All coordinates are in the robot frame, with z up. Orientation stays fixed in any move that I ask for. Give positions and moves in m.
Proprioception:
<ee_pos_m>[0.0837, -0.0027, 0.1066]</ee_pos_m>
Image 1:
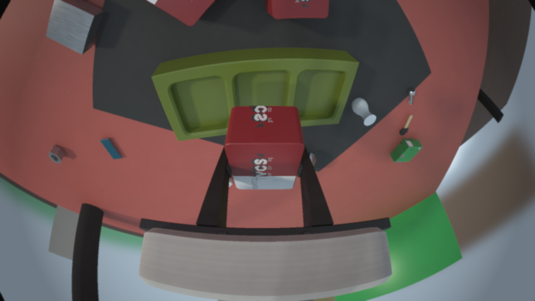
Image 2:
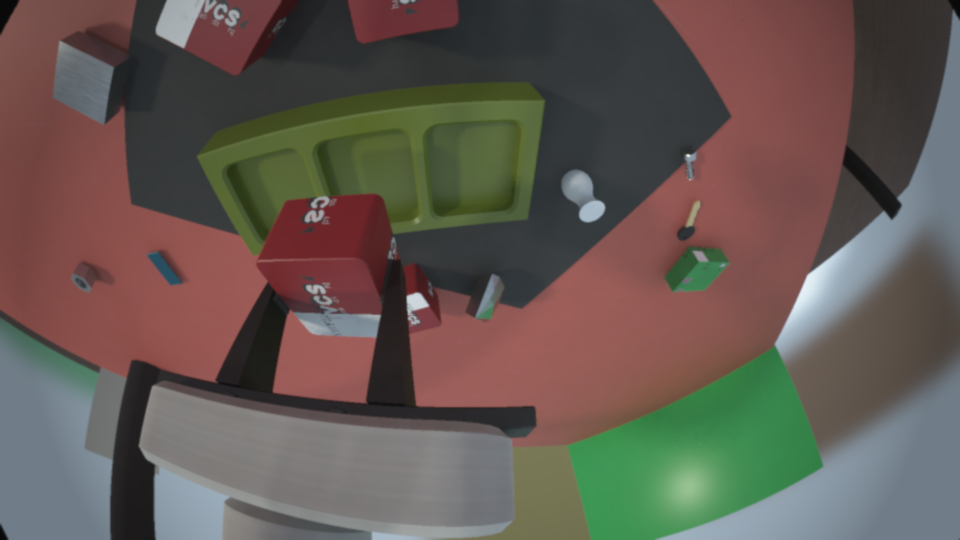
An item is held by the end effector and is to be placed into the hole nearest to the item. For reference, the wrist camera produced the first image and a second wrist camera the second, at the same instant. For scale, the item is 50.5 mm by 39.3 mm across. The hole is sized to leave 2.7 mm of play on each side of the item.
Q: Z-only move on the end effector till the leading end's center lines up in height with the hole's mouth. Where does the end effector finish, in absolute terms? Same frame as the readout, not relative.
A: [0.0837, -0.0027, 0.0624]
